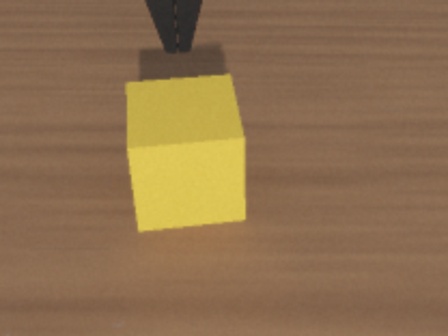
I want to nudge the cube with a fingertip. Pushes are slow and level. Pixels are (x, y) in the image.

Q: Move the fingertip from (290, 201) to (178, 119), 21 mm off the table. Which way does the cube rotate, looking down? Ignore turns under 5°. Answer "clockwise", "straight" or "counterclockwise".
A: counterclockwise
